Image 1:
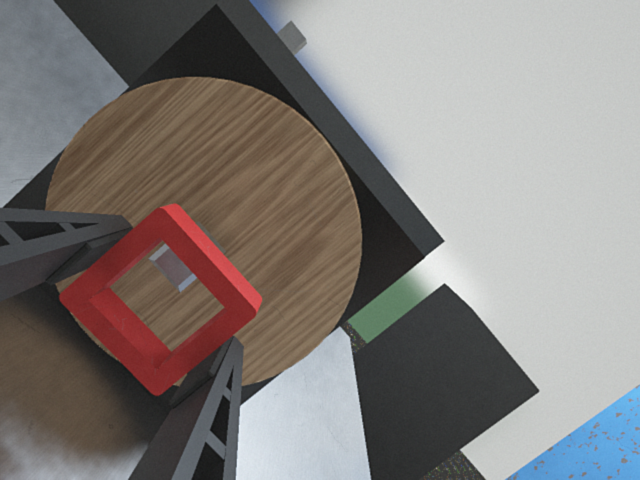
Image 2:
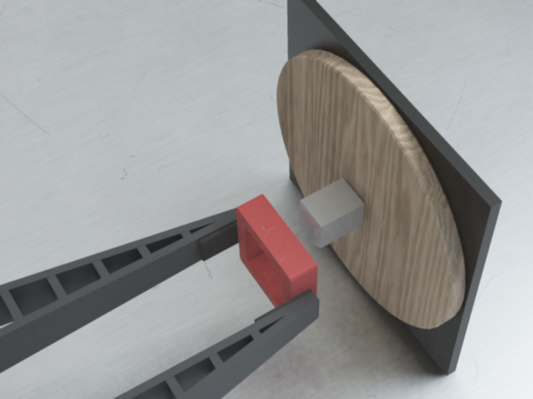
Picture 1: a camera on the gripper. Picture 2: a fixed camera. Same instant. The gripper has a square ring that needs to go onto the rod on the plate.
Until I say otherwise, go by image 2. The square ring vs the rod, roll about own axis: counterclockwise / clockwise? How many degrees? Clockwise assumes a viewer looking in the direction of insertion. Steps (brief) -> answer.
Across its leading end, its midline runs from [263, 219] to [317, 291]
Matched to the rod, that would run from [263, 219] to [317, 291]
So it's rolled about 0°
Answer: 0°

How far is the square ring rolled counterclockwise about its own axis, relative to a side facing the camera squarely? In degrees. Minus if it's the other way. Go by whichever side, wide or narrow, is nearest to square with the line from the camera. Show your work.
Across its leading end, its midline runs from [263, 219] to [317, 291]
Square to the camera, that would run from [265, 211] to [314, 299]
So it's rolled about 27° counterclockwise
Answer: 27

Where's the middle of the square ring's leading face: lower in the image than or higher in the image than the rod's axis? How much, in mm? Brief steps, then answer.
Leading end at [289, 254], rod at [306, 226]
Gap along the axis ≈ 11.3 mm
Pushed straight on, it lands at [314, 241]
Its miss has a component of 16.9 px down in the image
Scale that way ≈ 2.57 px/mm
Offset = 16.9 / 2.57 = 6.6 mm
Answer: Lower, 6.6 mm

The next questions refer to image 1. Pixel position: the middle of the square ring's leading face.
[172, 292]

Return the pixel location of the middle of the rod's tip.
[178, 262]

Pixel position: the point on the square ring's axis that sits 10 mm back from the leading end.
[160, 303]

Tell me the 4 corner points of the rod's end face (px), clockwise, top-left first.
[154, 260], [179, 239], [203, 264], [178, 286]

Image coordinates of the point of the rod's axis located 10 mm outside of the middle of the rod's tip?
[167, 270]

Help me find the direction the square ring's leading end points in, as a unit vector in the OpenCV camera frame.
[0.00, -0.18, 0.98]

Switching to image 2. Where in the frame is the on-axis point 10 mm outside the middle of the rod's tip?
[284, 238]

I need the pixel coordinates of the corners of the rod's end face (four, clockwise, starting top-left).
[298, 209], [314, 229], [313, 244], [298, 224]

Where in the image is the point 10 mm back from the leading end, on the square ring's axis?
[267, 267]

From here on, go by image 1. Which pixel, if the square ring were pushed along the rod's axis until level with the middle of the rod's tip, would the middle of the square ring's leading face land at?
[184, 282]
